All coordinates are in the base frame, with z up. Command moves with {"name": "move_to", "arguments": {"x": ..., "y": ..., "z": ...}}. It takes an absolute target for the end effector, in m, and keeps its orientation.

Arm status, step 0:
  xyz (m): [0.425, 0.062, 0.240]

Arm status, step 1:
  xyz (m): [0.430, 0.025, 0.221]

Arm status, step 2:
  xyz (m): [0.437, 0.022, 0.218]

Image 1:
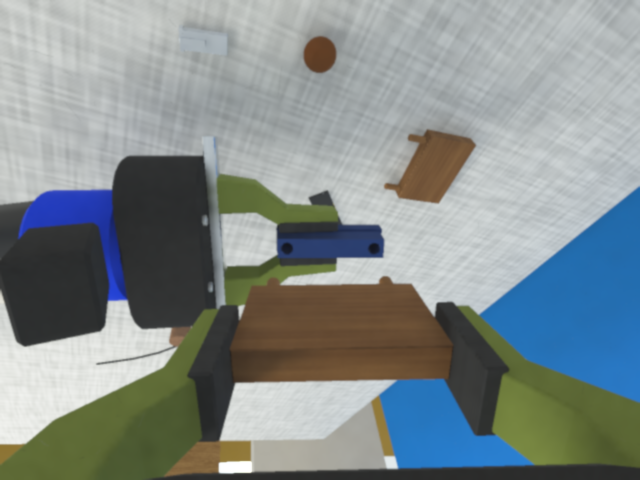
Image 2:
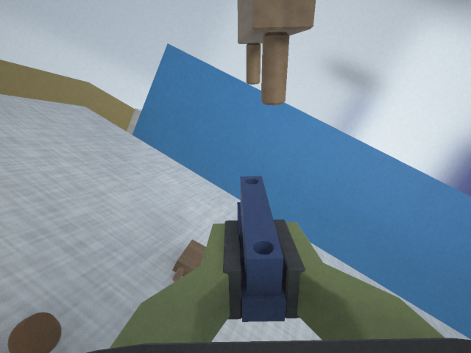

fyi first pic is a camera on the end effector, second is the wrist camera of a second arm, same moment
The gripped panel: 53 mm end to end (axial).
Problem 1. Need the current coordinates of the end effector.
[0.437, 0.022, 0.218]
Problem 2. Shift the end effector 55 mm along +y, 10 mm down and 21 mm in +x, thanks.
{"name": "move_to", "arguments": {"x": 0.458, "y": 0.077, "z": 0.208}}
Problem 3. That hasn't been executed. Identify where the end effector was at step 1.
[0.430, 0.025, 0.221]
